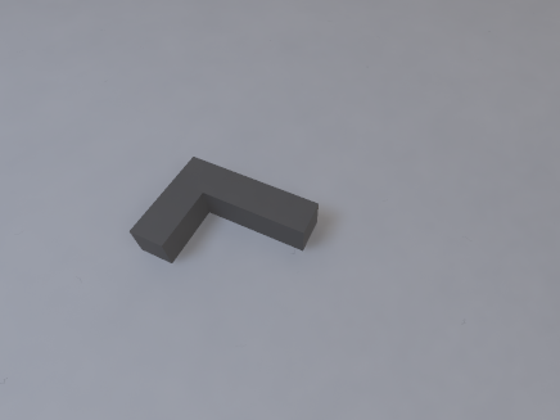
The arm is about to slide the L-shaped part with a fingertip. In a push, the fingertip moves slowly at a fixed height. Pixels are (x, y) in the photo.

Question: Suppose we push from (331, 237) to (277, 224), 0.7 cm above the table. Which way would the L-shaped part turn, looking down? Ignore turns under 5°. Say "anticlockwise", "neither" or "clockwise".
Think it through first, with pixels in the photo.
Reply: In the photo, it goes mostly left.
The center of mass is at (224, 207). Projected to the push's height, it's at (225, 212).
The push's line passes through the center of mass.
Pushing left, through the center of mass, slides it with almost no turn.
Answer: neither
